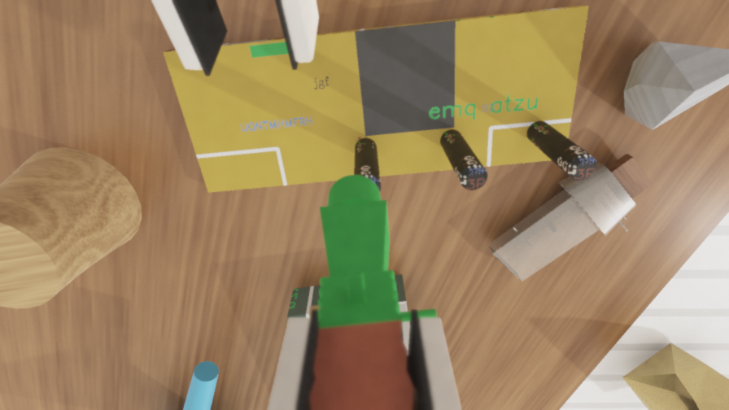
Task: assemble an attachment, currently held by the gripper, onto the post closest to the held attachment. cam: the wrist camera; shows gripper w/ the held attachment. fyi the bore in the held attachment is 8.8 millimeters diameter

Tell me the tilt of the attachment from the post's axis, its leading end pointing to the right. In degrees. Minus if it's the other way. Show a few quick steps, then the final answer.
Leading end at [354, 197]
50 mm back along its center line: [360, 331]
If it were straight, that would be at [350, 329]
The difference has a component of 9.7 px to the right
At about 5.65 px/mm, that's 9.7 / 5.65 = 1.7 mm
Its rear end leans asin(1.7 / 50) = 2° that way, so its leading end points to the left
=> -2

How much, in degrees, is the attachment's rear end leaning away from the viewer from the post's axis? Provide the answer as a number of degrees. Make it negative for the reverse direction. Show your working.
If it were straight, the attachment would be seen about 28° from end-on
It's seen about 28° from end-on
Its rear end leans 28 - 28 = 0°
=> 0

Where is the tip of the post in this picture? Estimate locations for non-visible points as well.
[367, 189]

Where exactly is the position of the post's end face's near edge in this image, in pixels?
[367, 181]

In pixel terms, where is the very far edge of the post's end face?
[367, 197]

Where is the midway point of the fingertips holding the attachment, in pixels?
[364, 346]

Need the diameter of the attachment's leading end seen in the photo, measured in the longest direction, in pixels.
52

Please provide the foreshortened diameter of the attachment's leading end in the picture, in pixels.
45

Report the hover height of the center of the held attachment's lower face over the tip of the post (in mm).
6.5

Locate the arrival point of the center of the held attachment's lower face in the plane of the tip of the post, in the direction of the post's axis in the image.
[354, 187]

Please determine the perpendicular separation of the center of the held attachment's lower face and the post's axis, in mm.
3.9
